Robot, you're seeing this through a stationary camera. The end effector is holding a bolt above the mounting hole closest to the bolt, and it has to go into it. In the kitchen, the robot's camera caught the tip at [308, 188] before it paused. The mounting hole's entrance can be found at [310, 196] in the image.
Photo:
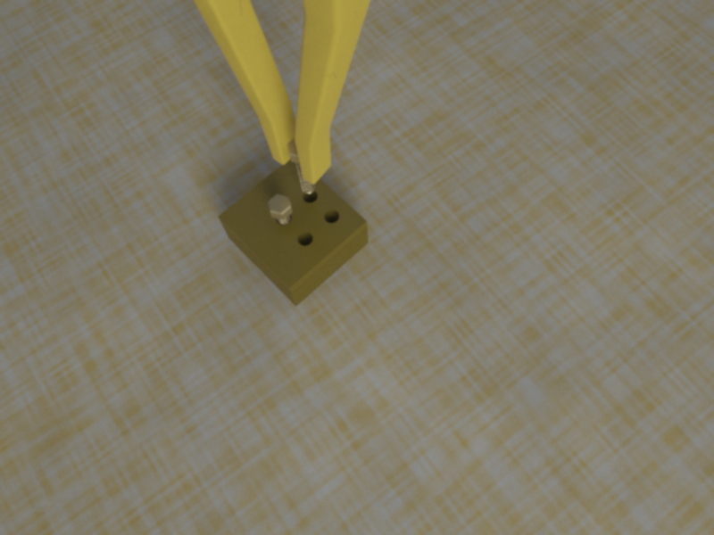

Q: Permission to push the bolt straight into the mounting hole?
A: Yes. It's lined up and straight, so guide it straight in.
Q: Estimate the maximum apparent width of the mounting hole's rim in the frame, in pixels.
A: 15
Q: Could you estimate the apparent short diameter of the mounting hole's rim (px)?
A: 13
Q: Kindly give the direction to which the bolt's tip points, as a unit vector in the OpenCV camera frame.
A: [0.04, 0.40, 0.92]
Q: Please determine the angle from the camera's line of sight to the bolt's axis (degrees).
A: 31
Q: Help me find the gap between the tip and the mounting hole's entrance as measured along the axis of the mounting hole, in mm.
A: 6
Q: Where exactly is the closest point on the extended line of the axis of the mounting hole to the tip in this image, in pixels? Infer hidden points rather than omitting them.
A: [308, 188]
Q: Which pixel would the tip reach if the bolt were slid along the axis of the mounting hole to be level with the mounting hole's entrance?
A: [309, 196]
